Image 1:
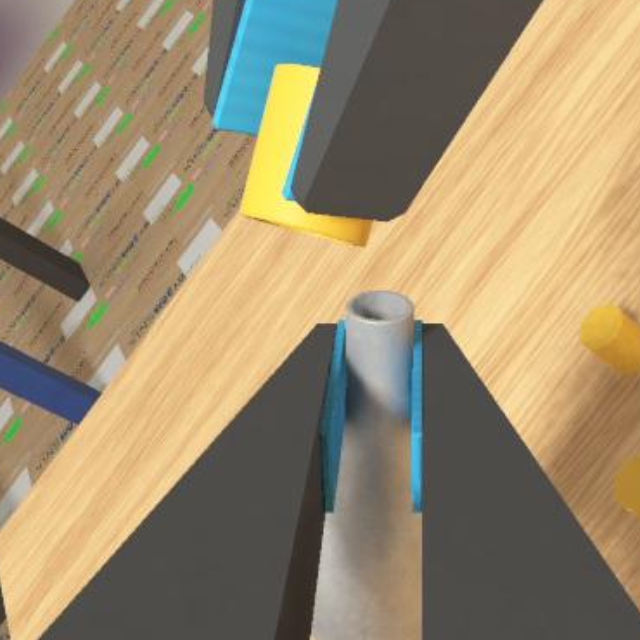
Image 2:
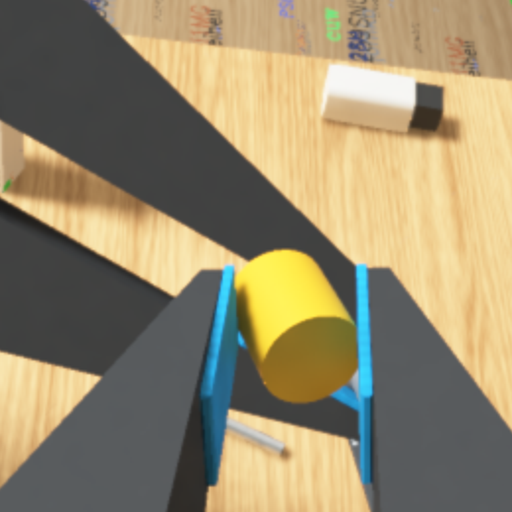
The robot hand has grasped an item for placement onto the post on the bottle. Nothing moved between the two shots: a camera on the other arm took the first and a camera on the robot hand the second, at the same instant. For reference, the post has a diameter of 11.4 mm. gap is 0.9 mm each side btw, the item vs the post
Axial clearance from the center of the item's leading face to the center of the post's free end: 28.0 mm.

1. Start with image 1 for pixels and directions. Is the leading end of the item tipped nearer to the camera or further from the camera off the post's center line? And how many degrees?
27.2° nearer

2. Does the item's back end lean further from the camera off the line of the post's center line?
yes

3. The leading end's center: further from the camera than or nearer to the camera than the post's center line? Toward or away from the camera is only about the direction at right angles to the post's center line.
nearer

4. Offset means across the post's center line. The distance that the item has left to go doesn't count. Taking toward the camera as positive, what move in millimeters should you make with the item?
-31.0 mm

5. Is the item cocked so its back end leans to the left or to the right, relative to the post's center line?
right
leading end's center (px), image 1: (302, 231)
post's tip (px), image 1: (379, 305)
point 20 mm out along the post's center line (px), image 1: (379, 193)
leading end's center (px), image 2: (275, 292)
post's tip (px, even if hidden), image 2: (388, 392)
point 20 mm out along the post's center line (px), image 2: (403, 417)
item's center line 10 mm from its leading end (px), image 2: (295, 327)
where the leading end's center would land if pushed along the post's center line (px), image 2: (268, 270)
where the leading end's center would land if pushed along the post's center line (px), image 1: (310, 414)
